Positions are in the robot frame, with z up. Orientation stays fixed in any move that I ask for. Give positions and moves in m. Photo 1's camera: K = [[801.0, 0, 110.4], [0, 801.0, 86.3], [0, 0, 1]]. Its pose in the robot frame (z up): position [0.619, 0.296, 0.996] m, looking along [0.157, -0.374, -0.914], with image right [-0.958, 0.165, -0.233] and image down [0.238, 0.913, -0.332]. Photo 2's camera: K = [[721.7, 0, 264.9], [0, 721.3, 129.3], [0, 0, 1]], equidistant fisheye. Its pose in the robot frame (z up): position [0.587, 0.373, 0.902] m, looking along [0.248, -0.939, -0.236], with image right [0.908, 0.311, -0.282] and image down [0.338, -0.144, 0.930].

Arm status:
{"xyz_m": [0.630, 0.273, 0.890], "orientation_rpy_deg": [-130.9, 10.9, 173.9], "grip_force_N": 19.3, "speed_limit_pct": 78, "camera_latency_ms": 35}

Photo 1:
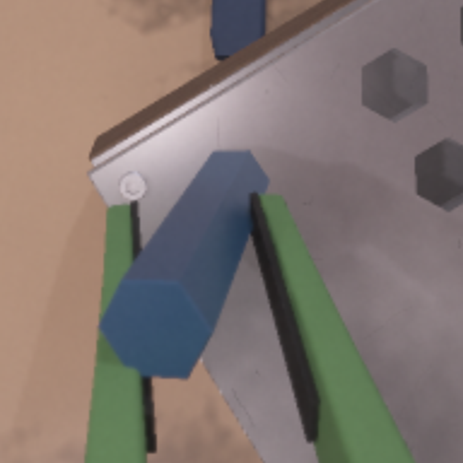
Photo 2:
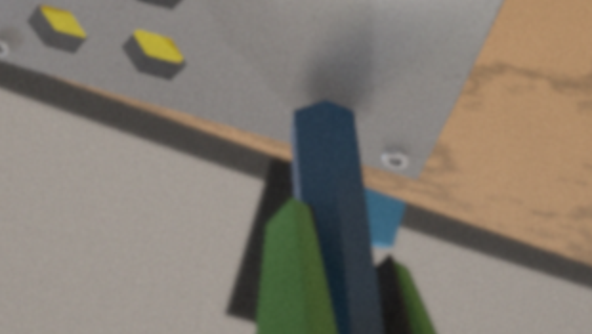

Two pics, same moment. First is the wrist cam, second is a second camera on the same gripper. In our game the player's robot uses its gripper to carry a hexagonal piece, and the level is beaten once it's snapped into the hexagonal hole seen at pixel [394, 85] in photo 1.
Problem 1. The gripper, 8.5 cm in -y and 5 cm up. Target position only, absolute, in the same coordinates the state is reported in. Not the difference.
[0.630, 0.188, 0.940]
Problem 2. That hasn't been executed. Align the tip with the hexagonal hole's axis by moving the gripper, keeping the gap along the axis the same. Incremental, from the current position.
[-0.029, -0.009, 0.000]
